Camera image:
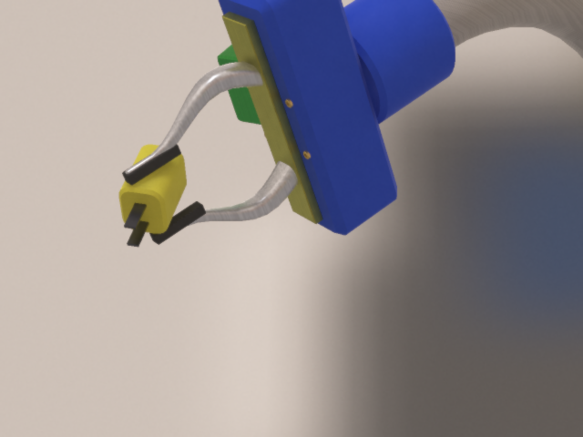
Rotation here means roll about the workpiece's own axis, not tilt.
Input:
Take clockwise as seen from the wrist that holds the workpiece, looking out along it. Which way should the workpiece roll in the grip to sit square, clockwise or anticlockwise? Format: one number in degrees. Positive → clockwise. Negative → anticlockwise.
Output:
17
